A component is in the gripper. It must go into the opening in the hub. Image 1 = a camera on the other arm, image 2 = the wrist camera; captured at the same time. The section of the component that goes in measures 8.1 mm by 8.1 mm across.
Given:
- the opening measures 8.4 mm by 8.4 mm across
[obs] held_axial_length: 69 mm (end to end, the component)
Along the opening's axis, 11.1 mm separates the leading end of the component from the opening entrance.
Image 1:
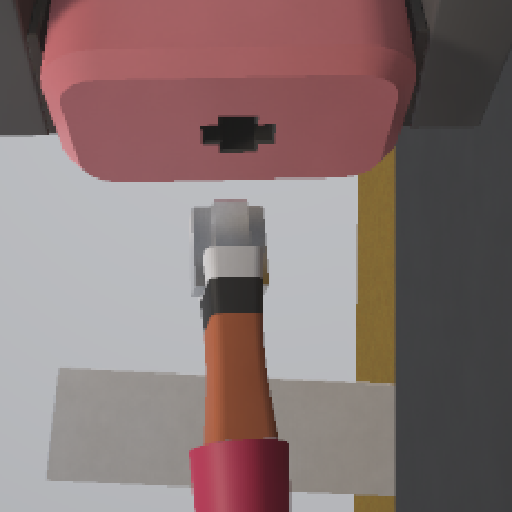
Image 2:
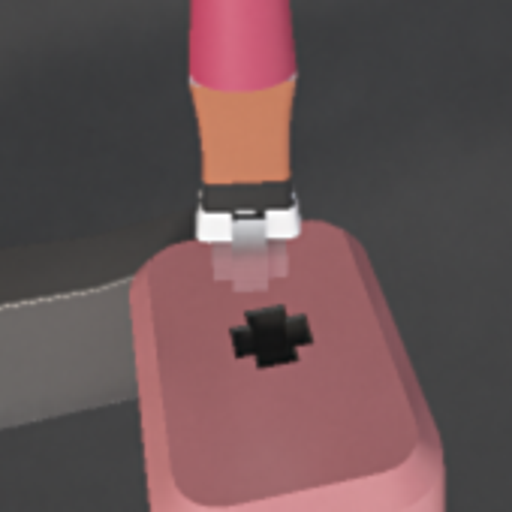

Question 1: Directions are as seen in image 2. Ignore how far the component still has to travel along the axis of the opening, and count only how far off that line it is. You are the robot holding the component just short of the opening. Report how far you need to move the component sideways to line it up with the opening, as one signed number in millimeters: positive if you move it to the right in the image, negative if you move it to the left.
+2 mm
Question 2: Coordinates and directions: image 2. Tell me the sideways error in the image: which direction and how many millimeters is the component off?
Left, 2 mm
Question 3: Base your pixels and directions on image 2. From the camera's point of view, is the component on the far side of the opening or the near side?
The near side
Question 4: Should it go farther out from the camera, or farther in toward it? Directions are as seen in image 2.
Farther out from the camera, 2 mm.
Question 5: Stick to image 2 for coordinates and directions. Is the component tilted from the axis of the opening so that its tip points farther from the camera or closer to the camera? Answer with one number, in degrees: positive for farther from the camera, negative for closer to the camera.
-3
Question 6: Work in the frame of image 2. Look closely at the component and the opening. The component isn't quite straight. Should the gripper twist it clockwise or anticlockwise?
anticlockwise
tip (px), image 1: [225, 212]
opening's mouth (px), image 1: [238, 135]
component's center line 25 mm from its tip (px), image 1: [239, 456]
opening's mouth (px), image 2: [271, 335]
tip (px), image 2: [250, 268]
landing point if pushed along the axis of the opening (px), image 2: [257, 349]
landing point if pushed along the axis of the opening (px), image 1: [224, 127]
